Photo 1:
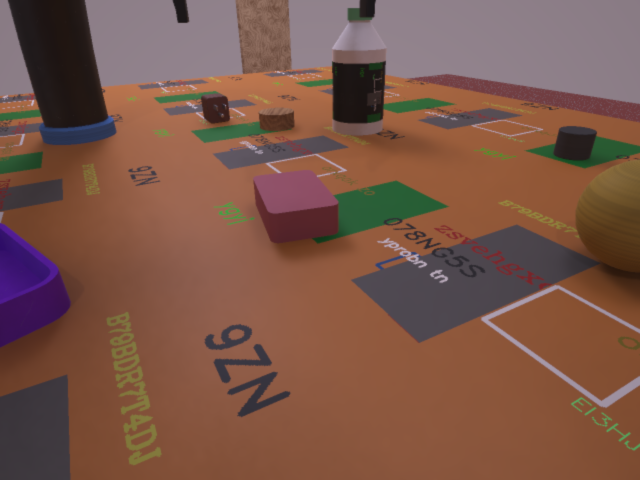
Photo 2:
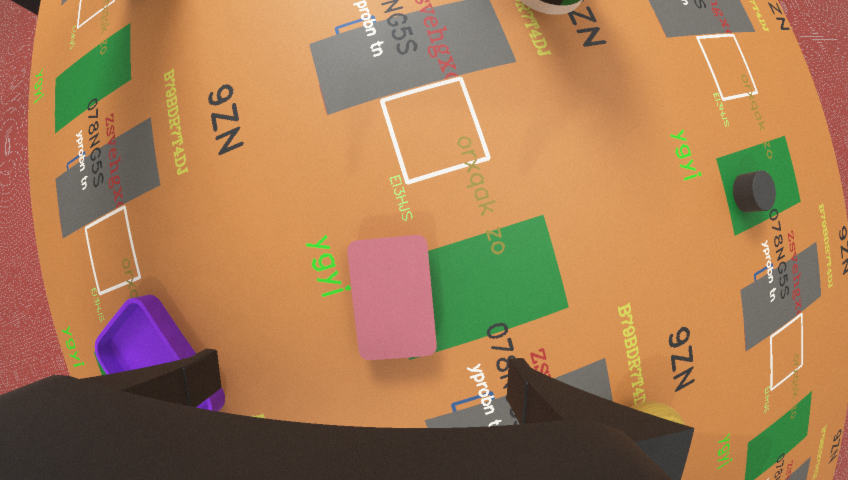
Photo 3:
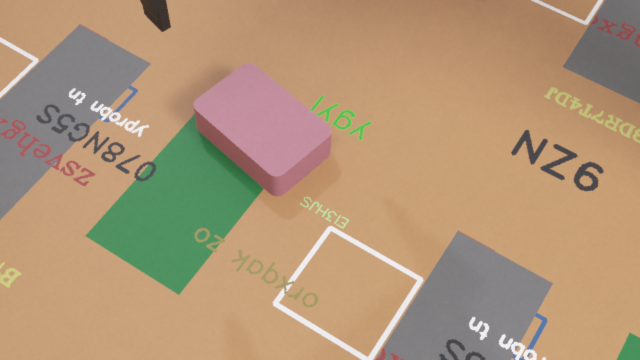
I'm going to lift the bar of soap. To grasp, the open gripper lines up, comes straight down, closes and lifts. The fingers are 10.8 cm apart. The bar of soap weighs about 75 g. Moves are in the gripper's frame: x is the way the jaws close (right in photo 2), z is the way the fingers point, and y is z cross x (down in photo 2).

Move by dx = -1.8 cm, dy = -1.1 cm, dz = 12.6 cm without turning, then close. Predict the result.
It's held firmly, and lifts cleanly.

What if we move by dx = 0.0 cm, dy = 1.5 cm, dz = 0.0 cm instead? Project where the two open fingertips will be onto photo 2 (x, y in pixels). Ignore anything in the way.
[224, 405] and [505, 417]

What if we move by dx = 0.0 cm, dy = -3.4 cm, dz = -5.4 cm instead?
[114, 304] and [567, 317]

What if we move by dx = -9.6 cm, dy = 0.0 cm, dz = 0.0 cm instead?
[67, 341] and [246, 372]

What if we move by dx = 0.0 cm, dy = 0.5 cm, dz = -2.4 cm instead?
[189, 405] and [522, 422]
